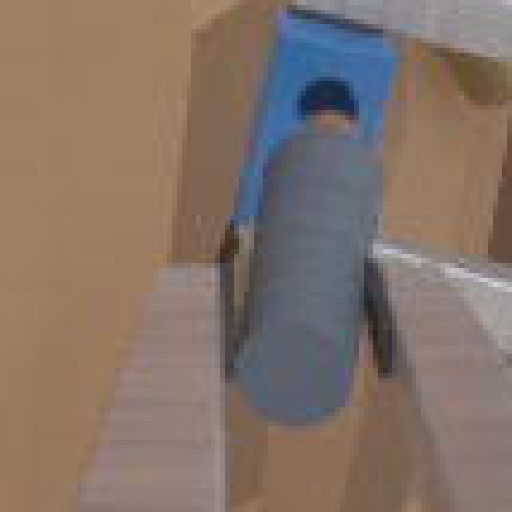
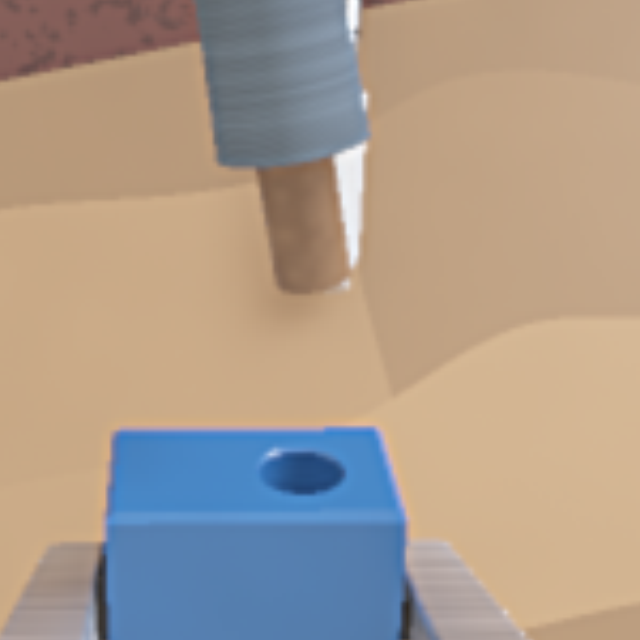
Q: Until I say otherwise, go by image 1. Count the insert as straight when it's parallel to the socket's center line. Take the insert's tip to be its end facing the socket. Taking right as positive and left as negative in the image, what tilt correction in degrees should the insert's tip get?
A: -8°

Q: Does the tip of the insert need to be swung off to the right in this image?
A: No.

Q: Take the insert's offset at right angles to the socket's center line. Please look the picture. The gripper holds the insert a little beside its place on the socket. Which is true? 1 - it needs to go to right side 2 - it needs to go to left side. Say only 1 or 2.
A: 1

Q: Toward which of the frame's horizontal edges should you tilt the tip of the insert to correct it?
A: Toward the bottom edge

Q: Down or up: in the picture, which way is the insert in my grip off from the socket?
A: up

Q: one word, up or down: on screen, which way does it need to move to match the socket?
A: down
